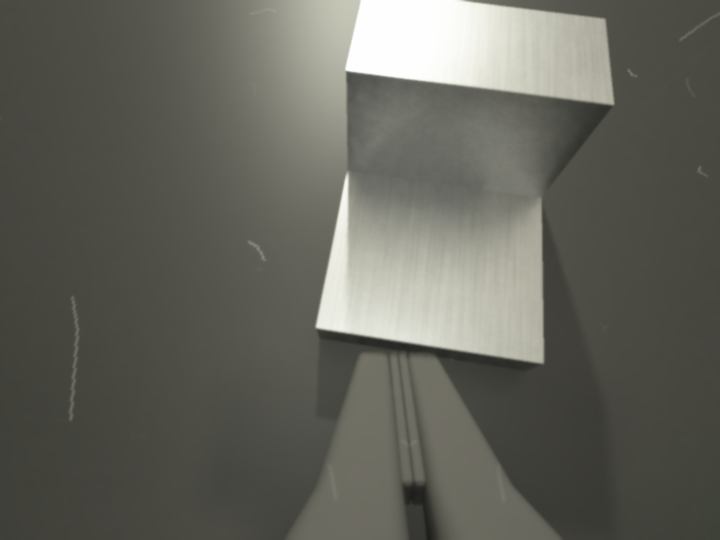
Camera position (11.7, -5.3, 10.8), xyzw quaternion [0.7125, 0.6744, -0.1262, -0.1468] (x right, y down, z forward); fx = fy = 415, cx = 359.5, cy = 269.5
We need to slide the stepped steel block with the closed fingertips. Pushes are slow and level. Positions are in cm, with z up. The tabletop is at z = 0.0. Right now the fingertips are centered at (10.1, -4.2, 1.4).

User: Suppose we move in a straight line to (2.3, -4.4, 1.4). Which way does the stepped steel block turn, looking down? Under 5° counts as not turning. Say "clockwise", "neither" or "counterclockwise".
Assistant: clockwise

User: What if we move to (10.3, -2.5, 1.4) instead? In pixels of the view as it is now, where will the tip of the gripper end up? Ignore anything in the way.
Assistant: (474, 364)

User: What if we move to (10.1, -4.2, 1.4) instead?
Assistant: (396, 360)
